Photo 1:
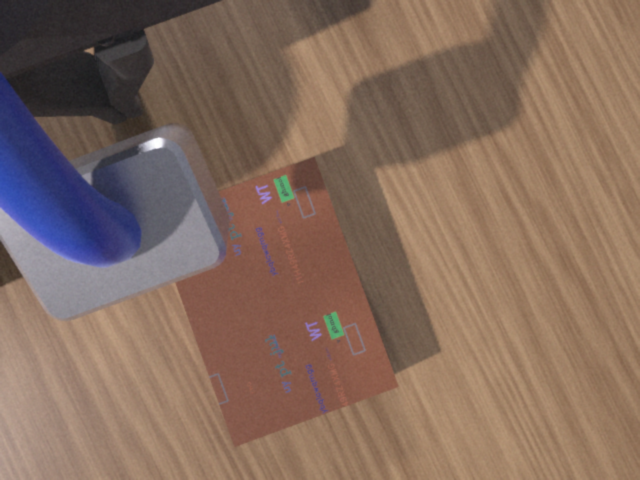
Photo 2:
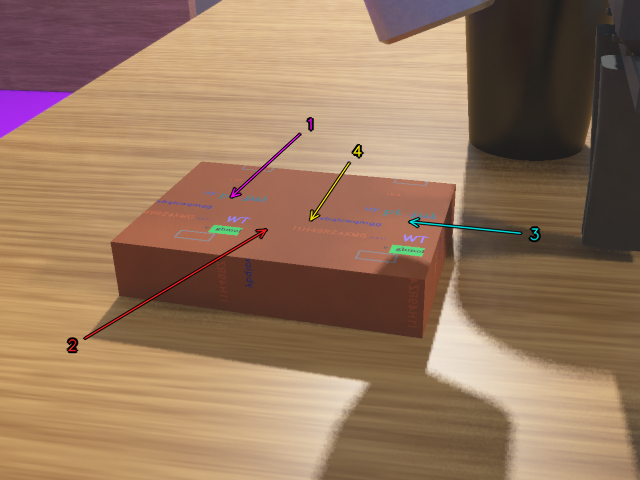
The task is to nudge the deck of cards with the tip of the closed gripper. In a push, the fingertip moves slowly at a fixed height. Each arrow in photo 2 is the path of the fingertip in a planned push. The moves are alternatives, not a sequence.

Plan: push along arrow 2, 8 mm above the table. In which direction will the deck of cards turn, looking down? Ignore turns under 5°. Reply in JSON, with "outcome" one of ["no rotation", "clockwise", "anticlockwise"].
{"outcome": "clockwise"}

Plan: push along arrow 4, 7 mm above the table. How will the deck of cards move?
It slides along with almost no turn.
